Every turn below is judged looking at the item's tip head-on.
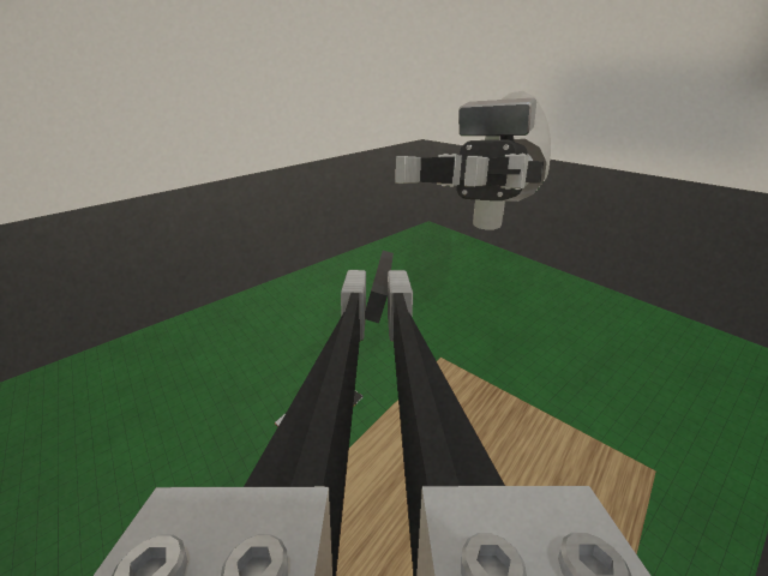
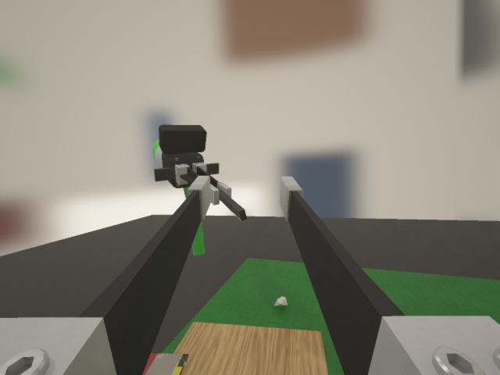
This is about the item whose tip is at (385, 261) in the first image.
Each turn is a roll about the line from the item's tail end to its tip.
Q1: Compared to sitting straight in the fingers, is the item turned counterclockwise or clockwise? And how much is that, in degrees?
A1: 15° counterclockwise
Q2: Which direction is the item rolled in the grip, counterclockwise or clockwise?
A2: Counterclockwise
